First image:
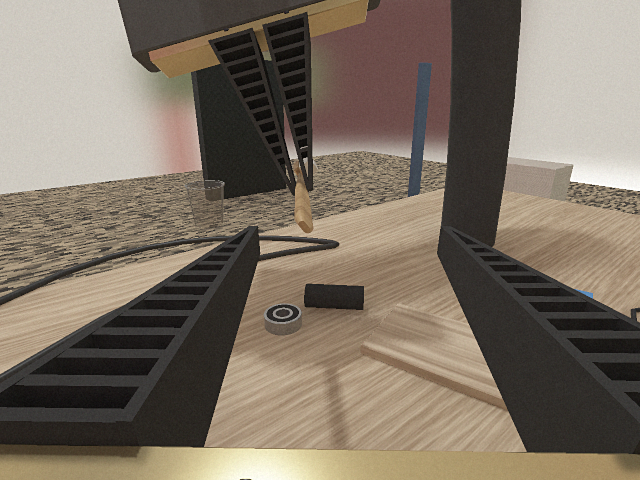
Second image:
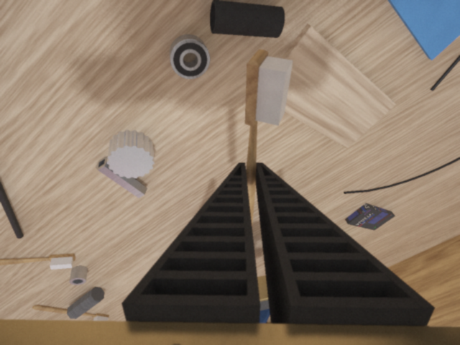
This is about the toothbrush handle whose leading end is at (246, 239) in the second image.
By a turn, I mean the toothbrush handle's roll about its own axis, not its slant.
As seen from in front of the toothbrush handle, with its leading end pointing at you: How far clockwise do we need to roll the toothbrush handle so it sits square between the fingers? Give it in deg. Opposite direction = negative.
21.7
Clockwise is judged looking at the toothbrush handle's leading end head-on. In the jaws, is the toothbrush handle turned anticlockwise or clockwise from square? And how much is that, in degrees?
21.7 degrees anticlockwise
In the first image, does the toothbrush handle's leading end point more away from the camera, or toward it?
toward
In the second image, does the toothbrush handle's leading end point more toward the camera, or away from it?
away
